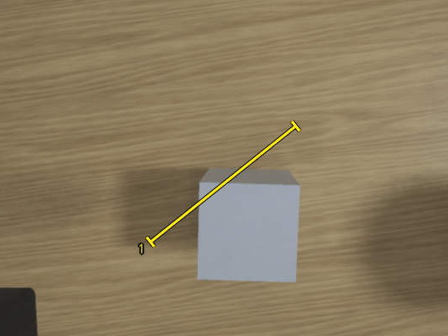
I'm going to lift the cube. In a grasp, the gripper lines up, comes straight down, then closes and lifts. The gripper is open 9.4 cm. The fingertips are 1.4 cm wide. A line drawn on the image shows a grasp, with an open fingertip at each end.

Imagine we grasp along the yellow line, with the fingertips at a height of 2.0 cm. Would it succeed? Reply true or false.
false
